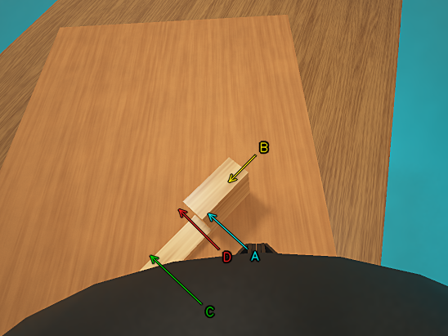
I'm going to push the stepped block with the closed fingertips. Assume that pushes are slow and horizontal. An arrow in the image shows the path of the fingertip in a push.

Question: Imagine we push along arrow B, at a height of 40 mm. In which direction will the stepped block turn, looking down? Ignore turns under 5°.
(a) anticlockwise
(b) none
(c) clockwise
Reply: b
